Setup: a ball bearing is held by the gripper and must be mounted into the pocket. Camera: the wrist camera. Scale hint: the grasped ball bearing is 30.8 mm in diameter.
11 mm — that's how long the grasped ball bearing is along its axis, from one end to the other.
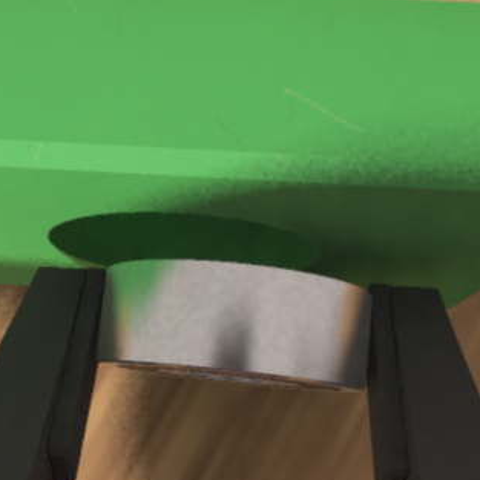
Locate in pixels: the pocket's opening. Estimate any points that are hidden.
(184, 250)
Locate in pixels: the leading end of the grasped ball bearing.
(238, 287)
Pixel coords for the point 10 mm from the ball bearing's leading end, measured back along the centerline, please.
(229, 372)
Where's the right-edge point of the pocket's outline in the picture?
(318, 258)
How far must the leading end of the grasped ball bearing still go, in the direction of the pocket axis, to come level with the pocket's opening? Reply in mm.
4 mm
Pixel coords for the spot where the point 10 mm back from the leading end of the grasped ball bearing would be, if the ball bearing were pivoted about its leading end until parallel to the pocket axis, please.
(233, 372)
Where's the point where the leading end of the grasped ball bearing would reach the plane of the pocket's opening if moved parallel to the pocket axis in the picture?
(240, 255)
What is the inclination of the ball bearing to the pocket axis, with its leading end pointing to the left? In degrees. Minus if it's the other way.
-3
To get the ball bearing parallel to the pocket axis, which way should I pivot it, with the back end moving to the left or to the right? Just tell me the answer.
Right
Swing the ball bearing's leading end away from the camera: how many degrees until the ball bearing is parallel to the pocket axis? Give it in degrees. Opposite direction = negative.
+2
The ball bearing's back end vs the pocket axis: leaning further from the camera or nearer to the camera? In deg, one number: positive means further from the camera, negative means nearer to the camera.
+2
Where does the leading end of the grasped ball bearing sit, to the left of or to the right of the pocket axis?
Right
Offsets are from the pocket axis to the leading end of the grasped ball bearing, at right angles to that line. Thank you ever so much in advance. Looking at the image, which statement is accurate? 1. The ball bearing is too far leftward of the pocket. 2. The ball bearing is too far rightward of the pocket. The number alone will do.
2
